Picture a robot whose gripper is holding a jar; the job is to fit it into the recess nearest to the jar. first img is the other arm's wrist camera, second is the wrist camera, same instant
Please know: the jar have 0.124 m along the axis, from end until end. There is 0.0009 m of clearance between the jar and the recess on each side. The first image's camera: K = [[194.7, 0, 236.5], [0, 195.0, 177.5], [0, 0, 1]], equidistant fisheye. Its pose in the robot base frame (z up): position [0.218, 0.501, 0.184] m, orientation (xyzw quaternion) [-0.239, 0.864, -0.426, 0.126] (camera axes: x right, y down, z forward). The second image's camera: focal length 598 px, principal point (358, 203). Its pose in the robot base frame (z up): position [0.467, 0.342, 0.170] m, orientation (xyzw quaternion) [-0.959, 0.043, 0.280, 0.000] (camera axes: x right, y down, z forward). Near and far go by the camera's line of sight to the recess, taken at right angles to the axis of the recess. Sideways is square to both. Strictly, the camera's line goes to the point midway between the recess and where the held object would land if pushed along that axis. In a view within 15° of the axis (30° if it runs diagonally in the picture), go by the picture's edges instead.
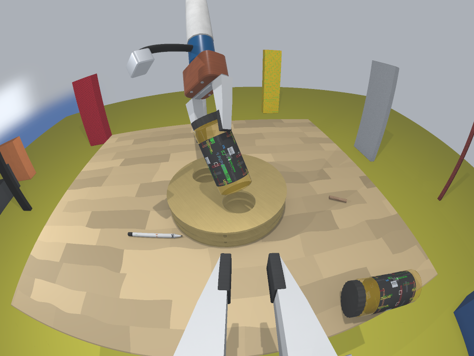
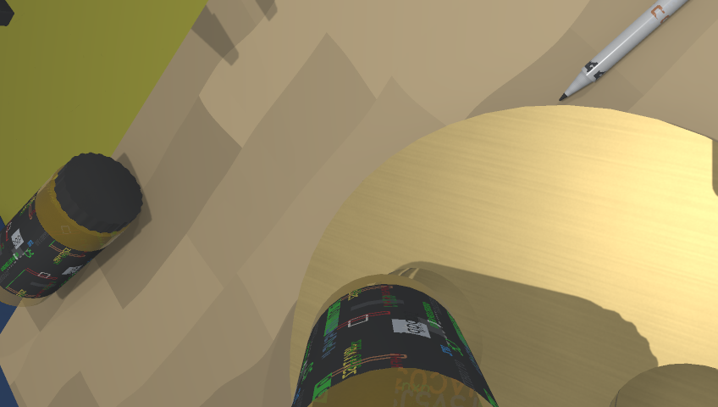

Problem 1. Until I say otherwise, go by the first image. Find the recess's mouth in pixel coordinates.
(239, 201)
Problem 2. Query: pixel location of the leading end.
(236, 188)
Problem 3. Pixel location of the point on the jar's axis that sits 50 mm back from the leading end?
(224, 160)
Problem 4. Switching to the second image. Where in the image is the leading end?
(384, 346)
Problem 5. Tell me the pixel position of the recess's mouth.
(416, 336)
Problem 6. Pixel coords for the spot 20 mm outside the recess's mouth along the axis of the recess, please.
(393, 347)
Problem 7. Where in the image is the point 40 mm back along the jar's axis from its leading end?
(389, 392)
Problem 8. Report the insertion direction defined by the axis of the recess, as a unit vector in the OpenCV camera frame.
[0.54, -0.02, 0.84]
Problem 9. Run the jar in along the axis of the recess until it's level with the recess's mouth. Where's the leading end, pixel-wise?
(421, 329)
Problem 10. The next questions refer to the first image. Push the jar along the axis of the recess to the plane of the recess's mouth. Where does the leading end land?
(236, 201)
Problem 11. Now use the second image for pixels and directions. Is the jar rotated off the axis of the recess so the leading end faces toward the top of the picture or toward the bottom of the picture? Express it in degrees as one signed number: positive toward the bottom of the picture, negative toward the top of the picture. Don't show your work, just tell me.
-20
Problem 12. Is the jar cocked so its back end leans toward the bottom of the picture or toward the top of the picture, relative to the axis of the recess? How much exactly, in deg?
down, 20°
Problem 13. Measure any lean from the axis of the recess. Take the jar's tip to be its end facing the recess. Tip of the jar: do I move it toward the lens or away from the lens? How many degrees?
Toward the lens, 27°
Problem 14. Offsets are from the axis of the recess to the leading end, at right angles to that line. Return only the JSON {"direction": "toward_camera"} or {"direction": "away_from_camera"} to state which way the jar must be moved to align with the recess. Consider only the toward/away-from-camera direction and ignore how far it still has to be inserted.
{"direction": "away_from_camera"}
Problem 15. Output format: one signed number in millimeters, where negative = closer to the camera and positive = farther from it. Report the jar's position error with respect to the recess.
-3.7
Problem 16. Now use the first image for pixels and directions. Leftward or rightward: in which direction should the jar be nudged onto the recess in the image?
Rightward
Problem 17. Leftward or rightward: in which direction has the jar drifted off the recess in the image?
Leftward
